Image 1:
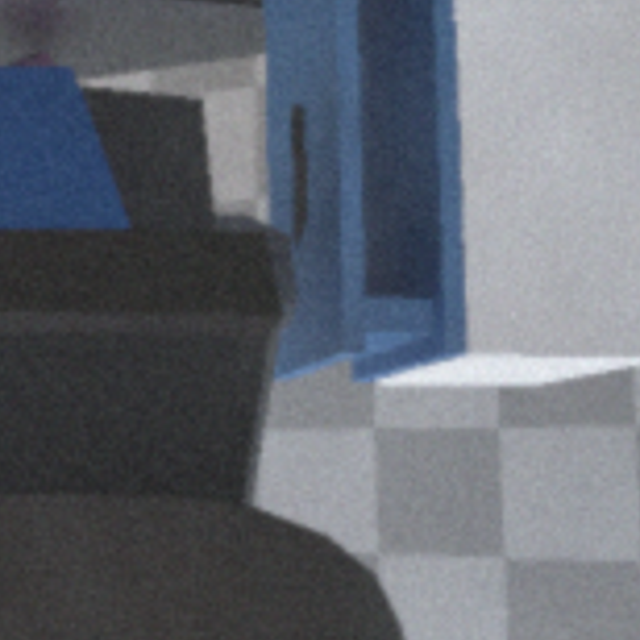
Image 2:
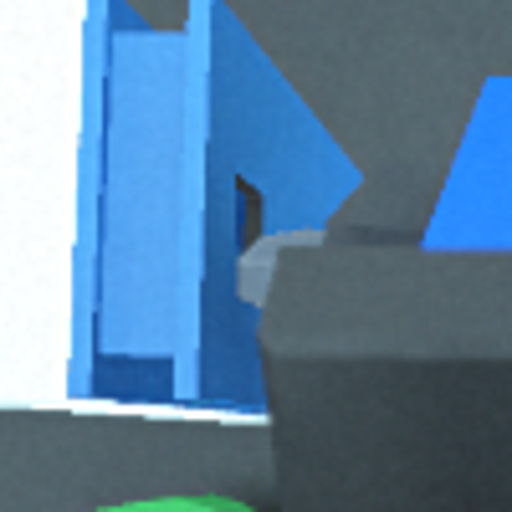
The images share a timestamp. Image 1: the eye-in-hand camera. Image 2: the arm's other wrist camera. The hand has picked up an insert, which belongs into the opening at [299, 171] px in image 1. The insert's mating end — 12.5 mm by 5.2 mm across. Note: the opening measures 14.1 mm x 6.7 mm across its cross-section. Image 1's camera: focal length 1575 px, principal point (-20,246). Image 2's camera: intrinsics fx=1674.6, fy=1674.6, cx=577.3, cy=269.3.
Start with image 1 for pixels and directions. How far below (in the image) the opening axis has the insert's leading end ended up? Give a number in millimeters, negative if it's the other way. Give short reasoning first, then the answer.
Tip at (288,275), opening at (299,171)
Gap along the axis ≈ 2.2 mm
Pushed straight in, it lands at (313,275)
Its miss has a component of 104.0 px down in the image
Scale that way ≈ 10.84 px/mm
Offset = 104.0 / 10.84 = 9.6 mm
Answer: 9.6
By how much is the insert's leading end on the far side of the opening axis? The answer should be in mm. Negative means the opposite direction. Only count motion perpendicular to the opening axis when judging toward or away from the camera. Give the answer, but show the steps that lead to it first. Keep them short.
Image 1: tip at (288,275), opening at (299,171)
Image 2: tip at (249,268), opening at (249,221)
Let g be the gap along the axis, d the offset away from image 1's camera, and s the offset downward in image 1
s ≈ 9.6 mm
In image 1 it looks 0.7 mm out along the axis: 0.98 g + 0.2 d - 0.01 s = 0.7
In image 2 it looks 3.9 mm across the axis (down is positive): -0.95 d - 0.3 s = 3.9
Solving: g = 2.3 mm, d = -7.1 mm
Answer: -7.1
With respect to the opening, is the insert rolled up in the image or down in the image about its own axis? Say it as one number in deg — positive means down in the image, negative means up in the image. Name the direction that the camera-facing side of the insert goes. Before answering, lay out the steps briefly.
Across its tip, its midline runs from (283,234) to (294,317)
Matched to the opening, that would run from (287,229) to (289,322)
So it's rolled about 20° up in the image
Answer: -20
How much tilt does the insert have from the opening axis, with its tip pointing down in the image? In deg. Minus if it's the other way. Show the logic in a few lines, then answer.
Tip at (288,275)
10 mm back along its center line: (179,272)
If it were straight, that would be at (177,274)
The difference has a component of 1.6 px up in the image
At about 11.14 px/mm, that's 1.6 / 11.14 = 0.1 mm
Its back end leans asin(0.1 / 10) = 1° that way, so its tip points down in the image
Answer: 1
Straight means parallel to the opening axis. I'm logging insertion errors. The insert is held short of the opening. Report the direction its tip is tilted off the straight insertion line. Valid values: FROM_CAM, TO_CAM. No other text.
FROM_CAM
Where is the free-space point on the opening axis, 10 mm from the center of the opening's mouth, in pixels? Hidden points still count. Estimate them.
(193,170)
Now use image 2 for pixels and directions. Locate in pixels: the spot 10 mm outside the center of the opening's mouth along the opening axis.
(360,222)
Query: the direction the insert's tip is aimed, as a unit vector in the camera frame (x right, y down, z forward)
[-0.99, -0.11, 0.01]
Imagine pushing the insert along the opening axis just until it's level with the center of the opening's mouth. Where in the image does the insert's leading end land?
(222,267)
